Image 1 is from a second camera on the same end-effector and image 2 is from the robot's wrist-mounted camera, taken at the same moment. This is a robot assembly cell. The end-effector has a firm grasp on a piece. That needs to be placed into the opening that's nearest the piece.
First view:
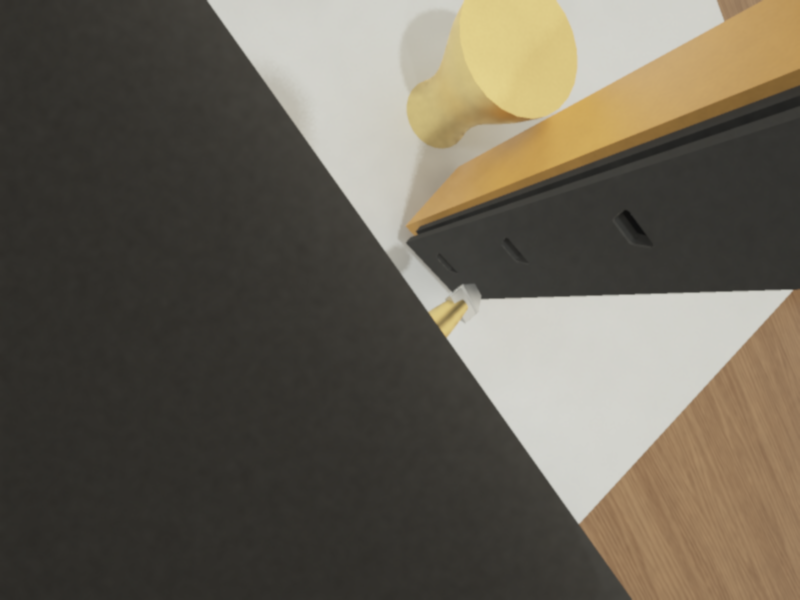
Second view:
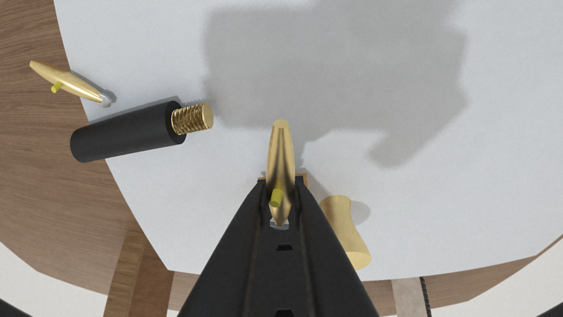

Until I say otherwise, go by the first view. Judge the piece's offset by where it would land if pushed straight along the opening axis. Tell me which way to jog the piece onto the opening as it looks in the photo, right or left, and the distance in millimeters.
Right, 2 millimeters
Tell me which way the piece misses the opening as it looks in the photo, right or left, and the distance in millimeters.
Left, 2 millimeters
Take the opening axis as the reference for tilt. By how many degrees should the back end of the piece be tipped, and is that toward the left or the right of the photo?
8°, toward the right.
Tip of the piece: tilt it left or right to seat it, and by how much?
Left by 8°
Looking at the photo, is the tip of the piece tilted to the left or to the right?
To the right.
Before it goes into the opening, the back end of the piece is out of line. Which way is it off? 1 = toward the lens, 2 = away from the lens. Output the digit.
1
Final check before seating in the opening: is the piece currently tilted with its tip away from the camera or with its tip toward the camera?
It is tilted with its tip 4° away from the camera.
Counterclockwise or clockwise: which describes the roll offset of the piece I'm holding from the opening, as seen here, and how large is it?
Clockwise, 10°.
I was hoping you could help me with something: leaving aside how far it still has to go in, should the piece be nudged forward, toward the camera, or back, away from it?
forward
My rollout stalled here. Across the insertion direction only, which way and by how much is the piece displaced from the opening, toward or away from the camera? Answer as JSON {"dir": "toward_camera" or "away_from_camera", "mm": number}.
{"dir": "away_from_camera", "mm": 4}
